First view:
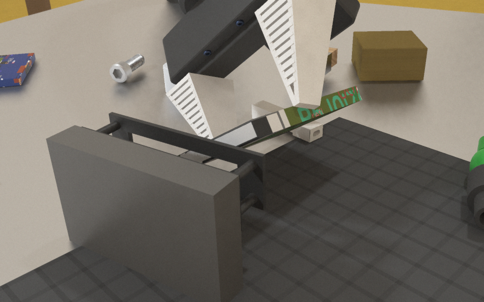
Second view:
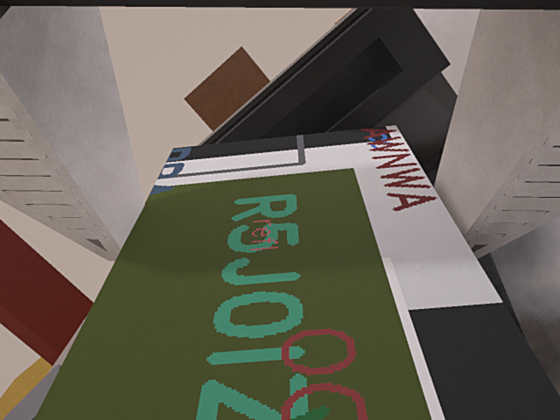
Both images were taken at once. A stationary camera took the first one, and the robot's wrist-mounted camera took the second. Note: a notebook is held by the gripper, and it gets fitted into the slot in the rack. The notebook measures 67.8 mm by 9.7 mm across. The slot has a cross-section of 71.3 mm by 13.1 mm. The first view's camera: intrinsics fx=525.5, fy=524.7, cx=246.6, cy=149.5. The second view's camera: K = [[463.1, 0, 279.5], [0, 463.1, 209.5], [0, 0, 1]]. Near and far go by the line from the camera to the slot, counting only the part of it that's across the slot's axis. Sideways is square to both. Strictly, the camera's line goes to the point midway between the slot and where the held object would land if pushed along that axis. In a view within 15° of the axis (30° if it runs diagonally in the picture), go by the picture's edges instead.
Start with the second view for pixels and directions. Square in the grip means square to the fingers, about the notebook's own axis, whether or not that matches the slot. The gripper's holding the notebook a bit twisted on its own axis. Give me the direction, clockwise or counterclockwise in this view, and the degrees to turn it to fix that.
Clockwise, 7°
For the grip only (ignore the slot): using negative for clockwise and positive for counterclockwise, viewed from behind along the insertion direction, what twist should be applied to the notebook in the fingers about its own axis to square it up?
-7°
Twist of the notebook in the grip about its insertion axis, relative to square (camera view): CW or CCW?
CCW
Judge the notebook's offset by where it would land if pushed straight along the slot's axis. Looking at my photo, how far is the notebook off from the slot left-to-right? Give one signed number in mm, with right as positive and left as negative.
-6 mm
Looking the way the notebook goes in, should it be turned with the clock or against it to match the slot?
Against it
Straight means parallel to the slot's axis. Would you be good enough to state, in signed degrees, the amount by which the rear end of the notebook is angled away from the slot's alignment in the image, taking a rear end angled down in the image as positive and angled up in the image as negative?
+11°
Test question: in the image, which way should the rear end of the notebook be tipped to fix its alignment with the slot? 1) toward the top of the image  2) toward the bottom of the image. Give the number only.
1
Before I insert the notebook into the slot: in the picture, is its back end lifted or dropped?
Dropped
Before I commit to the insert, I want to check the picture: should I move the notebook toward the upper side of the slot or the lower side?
Move it toward the upper side in the picture.
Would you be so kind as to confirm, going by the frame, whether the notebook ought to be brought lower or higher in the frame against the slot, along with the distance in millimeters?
Higher, 5 mm
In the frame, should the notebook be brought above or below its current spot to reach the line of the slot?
Above
